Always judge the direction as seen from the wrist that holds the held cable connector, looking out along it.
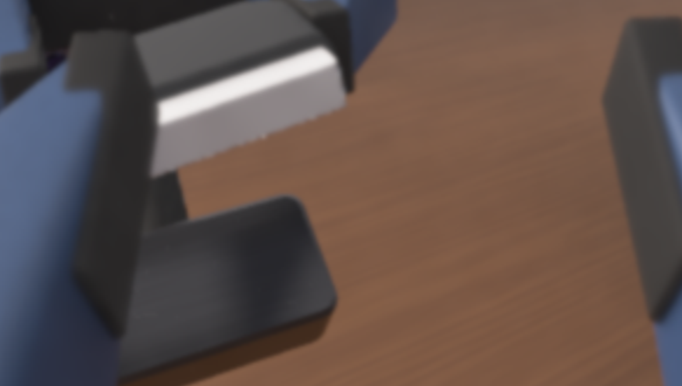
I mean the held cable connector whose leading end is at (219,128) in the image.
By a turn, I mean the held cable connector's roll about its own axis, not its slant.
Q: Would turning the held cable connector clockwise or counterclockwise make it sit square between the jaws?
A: counterclockwise
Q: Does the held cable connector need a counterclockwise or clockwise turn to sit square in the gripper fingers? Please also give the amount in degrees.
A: counterclockwise, 8°
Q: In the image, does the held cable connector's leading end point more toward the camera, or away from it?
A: toward
